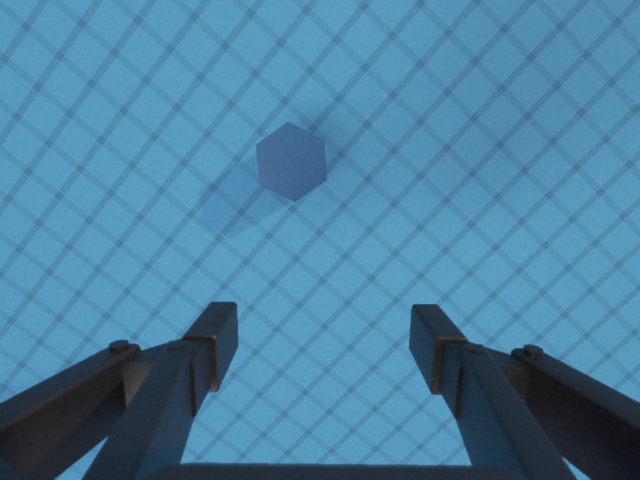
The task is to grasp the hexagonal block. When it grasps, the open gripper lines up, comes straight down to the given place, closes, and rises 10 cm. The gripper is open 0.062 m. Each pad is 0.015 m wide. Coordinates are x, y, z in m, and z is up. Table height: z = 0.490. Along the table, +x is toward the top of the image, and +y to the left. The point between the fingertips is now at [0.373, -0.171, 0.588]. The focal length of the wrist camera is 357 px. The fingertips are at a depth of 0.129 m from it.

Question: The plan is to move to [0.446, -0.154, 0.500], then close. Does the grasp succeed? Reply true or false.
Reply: true

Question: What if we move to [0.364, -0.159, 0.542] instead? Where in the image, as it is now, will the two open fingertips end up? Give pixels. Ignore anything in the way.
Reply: [237, 303] and [362, 304]
